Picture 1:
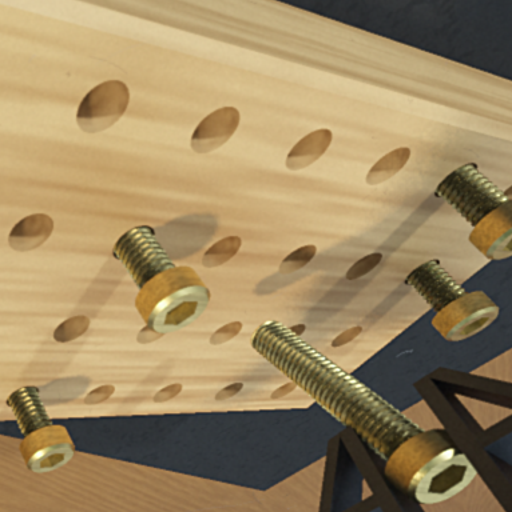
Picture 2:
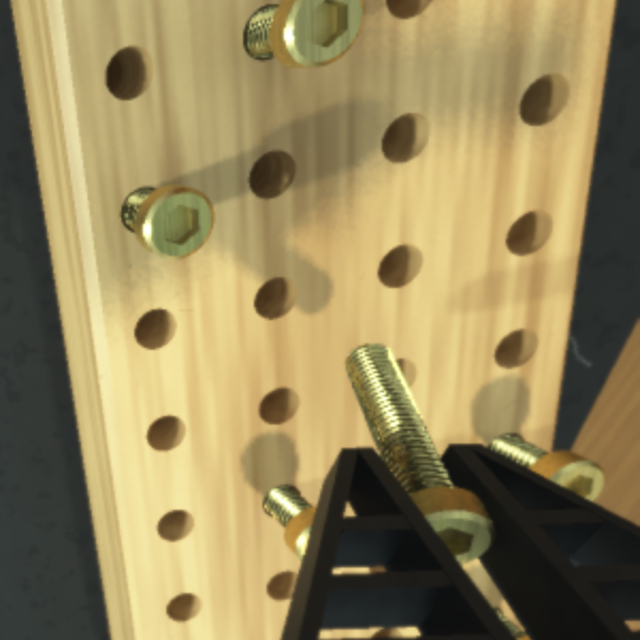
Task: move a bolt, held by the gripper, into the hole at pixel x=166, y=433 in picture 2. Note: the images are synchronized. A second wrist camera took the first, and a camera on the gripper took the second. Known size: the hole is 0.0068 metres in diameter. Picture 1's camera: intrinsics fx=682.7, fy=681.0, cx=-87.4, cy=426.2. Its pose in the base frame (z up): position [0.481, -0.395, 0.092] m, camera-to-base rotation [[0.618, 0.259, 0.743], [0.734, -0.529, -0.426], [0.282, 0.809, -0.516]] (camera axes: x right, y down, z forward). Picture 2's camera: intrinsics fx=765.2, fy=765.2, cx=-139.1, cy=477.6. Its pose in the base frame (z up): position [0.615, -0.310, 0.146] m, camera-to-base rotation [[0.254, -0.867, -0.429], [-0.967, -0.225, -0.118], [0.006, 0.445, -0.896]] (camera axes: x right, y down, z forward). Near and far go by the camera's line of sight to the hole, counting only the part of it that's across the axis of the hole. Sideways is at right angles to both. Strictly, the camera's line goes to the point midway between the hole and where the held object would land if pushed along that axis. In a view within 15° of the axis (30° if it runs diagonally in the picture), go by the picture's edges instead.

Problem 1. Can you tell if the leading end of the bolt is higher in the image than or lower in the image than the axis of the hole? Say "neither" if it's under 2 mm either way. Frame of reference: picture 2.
Higher

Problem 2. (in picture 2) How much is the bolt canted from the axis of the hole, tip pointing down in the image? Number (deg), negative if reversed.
-21

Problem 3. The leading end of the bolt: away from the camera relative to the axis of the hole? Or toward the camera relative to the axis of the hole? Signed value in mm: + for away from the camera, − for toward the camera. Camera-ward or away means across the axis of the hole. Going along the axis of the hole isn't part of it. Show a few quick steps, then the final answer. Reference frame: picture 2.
Picture 2: tip at [367, 359], hole at [166, 433]
Picture 1: tip at [265, 334], hole at [308, 150]
Let g be the gap along the axis, d the offset away from picture 2's camera, and s the offset downward in picture 2
s ≈ -26.7 mm
In picture 2 it looks 9.9 mm out along the axis: 0.52 g + 0.84 d + 0.15 s = 9.9
In picture 1 it looks 18.9 mm out along the axis: 0.83 g - 0.29 d - 0.48 s = 18.9
Solving: g = 10.8 mm, d = 9.9 mm
Answer: 9.9

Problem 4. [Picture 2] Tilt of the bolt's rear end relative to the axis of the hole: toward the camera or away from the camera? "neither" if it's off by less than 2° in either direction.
Toward

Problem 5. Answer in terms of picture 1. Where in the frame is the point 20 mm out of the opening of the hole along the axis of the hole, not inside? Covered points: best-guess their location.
[399, 243]

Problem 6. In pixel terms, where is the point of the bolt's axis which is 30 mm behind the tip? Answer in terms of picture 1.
[397, 439]

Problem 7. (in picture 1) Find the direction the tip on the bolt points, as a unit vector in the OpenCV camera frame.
[-0.19, -0.58, 0.79]

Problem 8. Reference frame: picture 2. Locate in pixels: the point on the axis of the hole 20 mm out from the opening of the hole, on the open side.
[215, 486]

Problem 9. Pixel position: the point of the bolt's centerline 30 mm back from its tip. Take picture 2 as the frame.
[425, 494]

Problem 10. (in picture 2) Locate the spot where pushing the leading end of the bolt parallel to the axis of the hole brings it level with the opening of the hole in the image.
[326, 338]

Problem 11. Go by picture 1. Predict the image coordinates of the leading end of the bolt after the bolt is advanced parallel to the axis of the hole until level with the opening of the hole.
[232, 289]

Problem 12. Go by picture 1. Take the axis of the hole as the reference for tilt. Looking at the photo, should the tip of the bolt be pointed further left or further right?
It should be pointed further right.

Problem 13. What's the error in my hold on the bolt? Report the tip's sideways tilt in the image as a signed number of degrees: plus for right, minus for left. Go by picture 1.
-12°
